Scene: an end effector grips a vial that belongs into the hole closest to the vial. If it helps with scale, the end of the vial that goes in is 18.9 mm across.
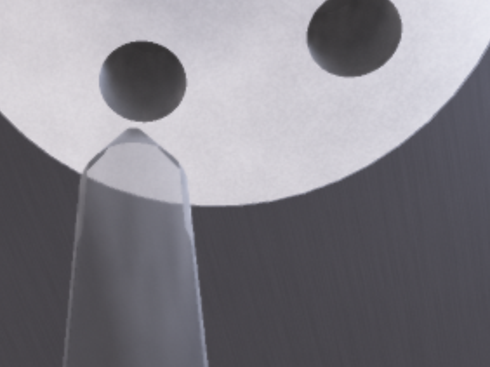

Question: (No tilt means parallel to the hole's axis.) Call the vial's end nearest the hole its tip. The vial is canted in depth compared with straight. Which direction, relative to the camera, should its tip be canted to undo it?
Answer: Away from the camera
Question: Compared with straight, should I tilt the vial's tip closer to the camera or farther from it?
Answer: Farther from the camera.
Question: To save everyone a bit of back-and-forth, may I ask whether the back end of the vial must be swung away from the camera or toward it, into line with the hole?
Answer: Toward
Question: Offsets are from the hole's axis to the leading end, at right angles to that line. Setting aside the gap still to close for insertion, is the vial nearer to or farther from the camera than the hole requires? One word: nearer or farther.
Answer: nearer
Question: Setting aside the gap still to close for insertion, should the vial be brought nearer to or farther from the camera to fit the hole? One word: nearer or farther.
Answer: farther
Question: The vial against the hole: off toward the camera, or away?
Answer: toward the camera
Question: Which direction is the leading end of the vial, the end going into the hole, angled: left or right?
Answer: left
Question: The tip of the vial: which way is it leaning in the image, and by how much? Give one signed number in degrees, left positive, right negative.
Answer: 5°
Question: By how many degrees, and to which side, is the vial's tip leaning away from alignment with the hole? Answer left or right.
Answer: 5 degrees, left
